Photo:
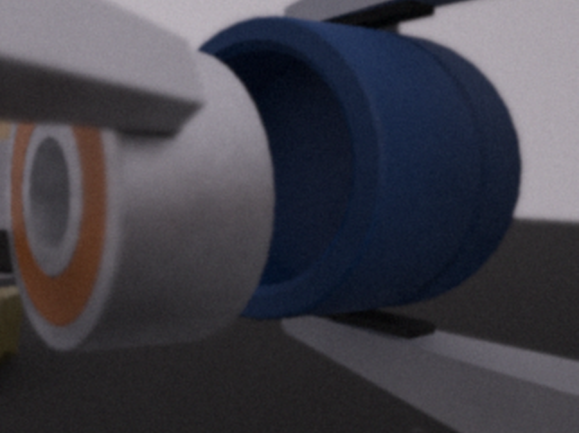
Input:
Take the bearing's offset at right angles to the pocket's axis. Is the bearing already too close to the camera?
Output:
Yes

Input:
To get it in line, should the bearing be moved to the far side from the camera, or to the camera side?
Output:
To the far side from the camera, 7.3 mm.

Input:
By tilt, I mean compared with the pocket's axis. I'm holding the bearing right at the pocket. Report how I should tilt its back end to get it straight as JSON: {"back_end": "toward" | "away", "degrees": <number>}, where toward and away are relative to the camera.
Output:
{"back_end": "toward", "degrees": 3}

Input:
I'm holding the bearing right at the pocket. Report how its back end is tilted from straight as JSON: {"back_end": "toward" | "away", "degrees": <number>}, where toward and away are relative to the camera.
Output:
{"back_end": "away", "degrees": 3}

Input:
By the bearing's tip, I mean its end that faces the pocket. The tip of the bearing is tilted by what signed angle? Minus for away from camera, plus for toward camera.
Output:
+3°

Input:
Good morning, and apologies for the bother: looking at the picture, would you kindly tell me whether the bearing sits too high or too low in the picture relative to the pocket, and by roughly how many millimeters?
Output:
Too low, by 3.1 mm

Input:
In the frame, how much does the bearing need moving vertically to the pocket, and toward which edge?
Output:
3.1 mm, toward the top edge

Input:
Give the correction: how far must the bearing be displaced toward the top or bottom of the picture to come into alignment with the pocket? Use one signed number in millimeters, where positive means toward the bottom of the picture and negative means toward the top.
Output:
-3.1 mm
